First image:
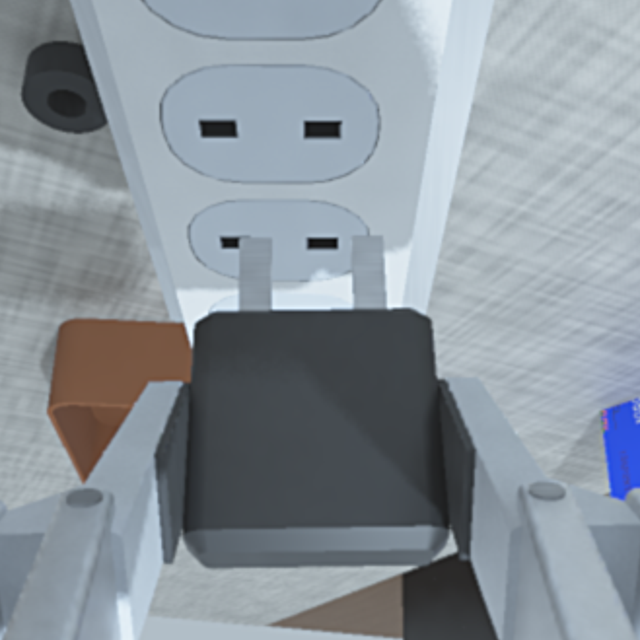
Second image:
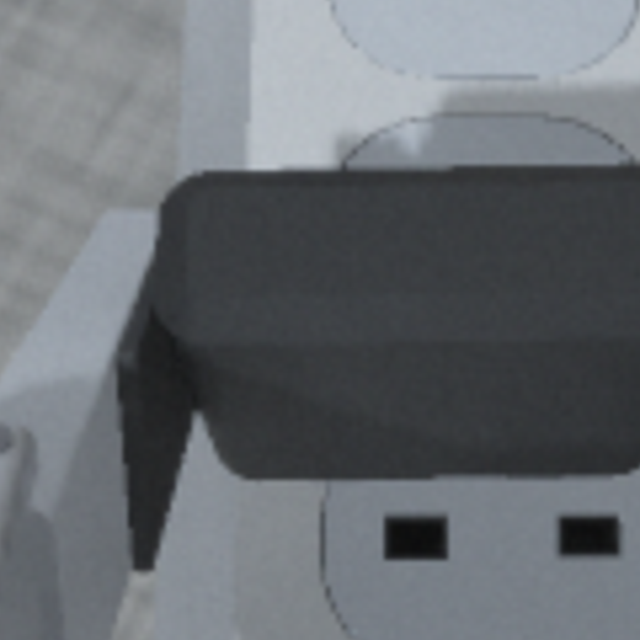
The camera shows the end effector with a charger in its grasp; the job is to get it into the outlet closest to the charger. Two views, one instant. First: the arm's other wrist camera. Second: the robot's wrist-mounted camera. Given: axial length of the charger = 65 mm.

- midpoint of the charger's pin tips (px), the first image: (311, 240)
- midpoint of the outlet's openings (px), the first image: (270, 129)
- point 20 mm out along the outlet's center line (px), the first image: (267, 208)
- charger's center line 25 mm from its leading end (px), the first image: (313, 349)
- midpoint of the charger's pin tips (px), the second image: (435, 464)
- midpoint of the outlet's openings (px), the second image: (502, 536)
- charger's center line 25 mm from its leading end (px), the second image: (434, 396)
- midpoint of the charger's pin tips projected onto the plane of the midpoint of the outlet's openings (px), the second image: (430, 534)
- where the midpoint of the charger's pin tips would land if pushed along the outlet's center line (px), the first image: (313, 130)

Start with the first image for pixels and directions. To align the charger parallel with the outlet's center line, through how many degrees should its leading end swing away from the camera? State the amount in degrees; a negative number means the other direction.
-3

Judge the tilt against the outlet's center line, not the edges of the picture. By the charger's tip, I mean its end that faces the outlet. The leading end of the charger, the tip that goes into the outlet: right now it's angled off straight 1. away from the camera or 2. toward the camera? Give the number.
1

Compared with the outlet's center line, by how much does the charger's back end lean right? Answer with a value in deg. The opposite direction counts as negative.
+2

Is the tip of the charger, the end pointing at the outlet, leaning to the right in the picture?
No

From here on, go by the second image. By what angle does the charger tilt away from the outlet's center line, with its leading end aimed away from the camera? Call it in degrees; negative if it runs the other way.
+3

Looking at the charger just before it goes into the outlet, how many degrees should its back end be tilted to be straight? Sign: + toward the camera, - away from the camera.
-3°
